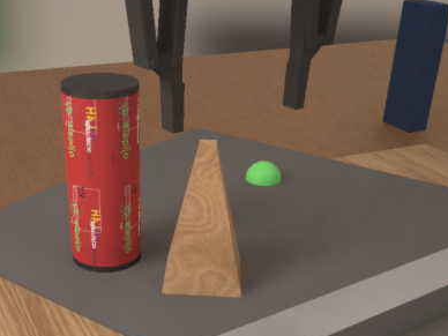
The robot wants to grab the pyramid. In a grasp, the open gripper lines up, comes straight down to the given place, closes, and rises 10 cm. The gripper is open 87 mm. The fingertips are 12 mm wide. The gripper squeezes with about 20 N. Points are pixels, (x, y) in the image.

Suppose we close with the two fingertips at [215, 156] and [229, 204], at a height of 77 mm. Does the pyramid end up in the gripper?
Yes
